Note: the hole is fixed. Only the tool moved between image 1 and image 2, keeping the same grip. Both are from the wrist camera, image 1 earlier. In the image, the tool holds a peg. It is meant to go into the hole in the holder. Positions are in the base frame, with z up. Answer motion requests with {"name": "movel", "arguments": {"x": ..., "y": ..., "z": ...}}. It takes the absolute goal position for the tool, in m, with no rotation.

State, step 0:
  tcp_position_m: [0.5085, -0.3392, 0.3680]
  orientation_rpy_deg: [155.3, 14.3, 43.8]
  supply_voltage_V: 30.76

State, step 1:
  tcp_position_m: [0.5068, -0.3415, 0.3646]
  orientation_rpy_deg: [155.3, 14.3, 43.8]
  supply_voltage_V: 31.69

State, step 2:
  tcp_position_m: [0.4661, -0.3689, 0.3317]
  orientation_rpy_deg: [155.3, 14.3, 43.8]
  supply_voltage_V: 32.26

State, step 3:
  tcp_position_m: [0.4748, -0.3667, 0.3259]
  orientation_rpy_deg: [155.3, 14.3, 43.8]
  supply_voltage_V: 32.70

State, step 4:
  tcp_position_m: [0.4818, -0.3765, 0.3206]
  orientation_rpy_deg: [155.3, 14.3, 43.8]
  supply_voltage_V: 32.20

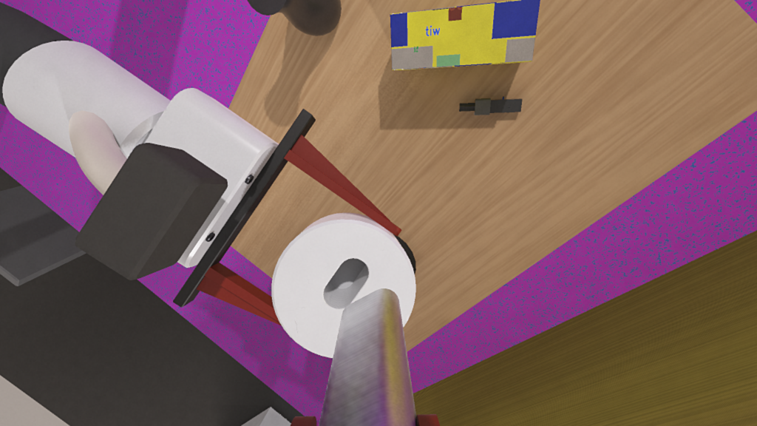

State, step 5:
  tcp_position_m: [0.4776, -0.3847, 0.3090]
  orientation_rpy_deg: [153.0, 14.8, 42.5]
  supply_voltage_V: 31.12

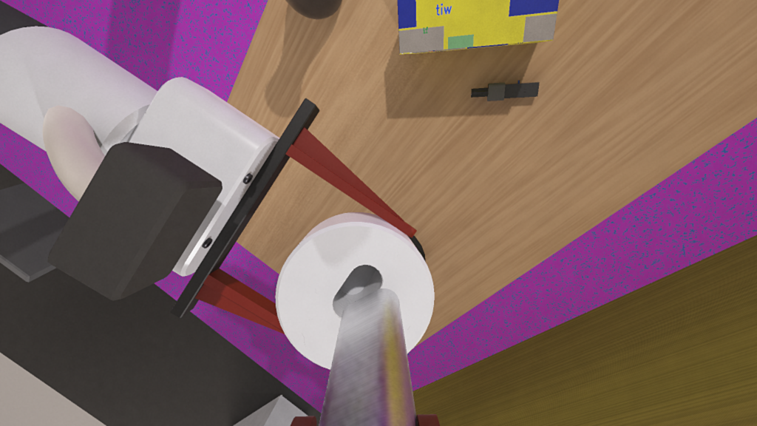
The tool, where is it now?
[0.4776, -0.3847, 0.3090]

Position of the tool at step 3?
[0.4748, -0.3667, 0.3259]
